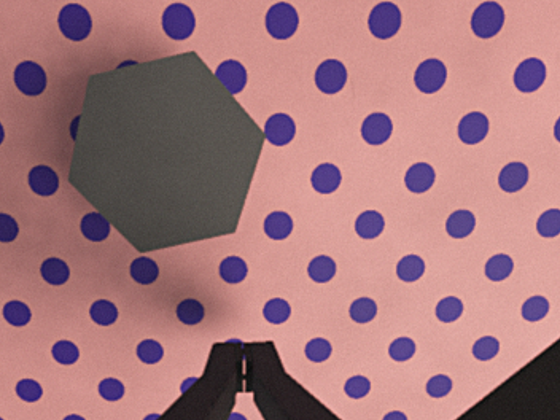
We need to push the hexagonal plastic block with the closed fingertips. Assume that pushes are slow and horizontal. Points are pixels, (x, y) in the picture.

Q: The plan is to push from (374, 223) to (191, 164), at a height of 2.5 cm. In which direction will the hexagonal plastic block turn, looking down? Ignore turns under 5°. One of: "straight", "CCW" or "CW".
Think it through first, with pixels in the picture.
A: In the picture, it goes mostly left.
The center of mass is at (174, 157).
The push's line passes through the center of mass.
Pushing left, through the center of mass, slides it with almost no turn.
Answer: straight
